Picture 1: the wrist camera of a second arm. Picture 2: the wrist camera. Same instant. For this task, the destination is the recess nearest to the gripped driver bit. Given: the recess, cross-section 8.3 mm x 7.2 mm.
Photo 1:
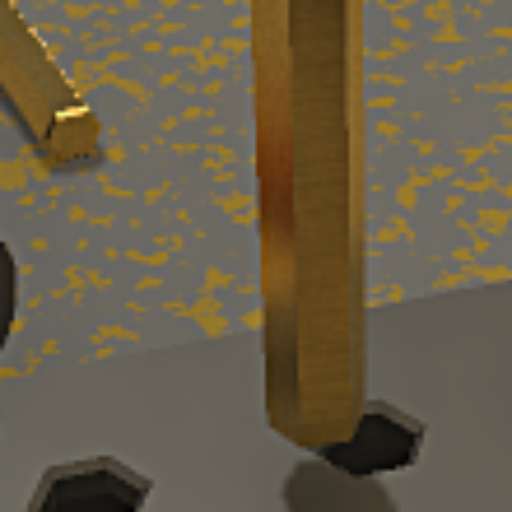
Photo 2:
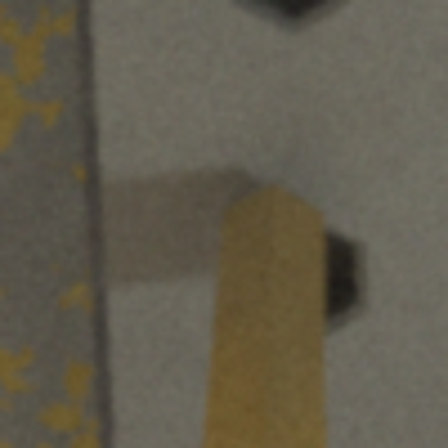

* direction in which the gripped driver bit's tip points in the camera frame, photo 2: [-0.07, -0.18, 0.98]
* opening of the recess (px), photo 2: [305, 280]
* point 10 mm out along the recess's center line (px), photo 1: [367, 336]
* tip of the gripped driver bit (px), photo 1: [316, 421]
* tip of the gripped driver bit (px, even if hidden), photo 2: [273, 236]
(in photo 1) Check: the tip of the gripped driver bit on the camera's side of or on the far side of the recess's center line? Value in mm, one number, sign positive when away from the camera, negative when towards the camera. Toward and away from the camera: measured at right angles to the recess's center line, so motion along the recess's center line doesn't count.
-3
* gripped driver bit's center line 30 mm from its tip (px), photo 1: [309, 82]
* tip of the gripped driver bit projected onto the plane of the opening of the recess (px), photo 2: [273, 216]
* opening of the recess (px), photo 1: [367, 437]
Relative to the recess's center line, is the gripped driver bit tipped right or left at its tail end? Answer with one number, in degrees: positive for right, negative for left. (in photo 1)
0
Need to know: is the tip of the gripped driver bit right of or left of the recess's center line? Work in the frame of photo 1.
left
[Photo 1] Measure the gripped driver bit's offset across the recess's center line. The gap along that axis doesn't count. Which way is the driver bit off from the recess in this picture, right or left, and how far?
Left, 4 mm
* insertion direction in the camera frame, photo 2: [-0.07, -0.18, 0.98]
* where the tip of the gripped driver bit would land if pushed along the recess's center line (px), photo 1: [317, 465]
